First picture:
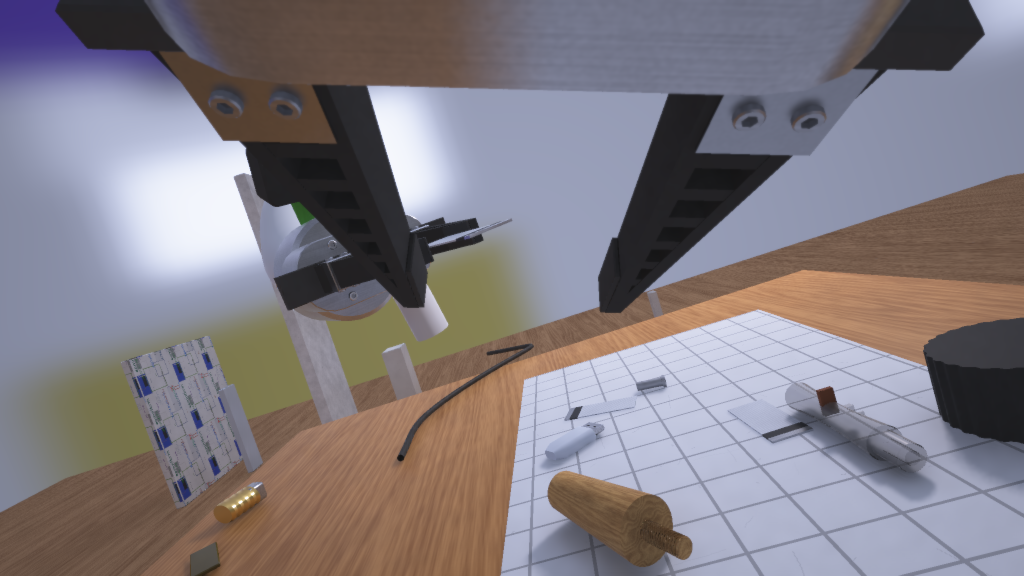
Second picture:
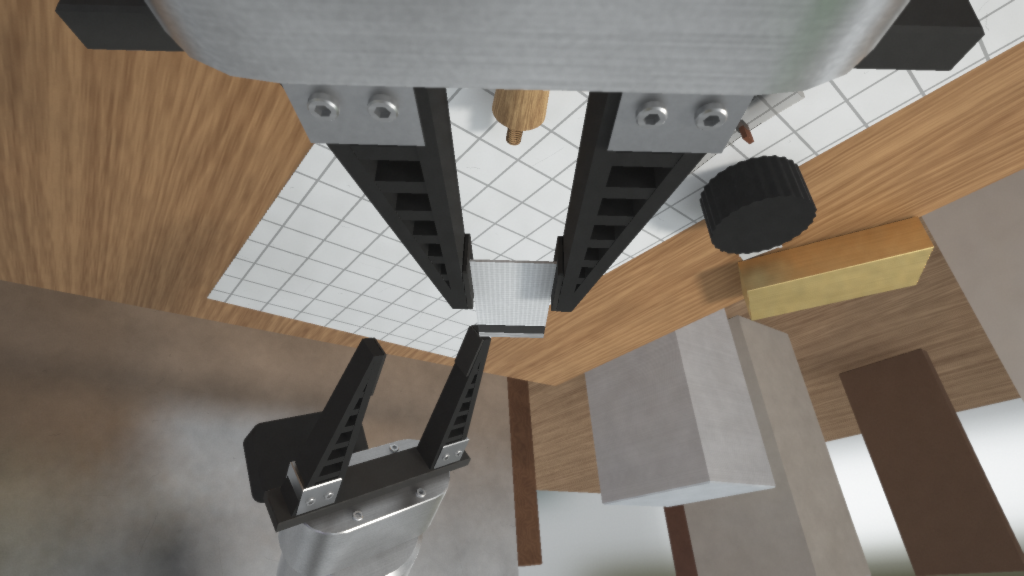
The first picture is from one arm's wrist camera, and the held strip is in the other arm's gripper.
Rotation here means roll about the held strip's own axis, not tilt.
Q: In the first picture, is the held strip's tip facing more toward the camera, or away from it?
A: toward
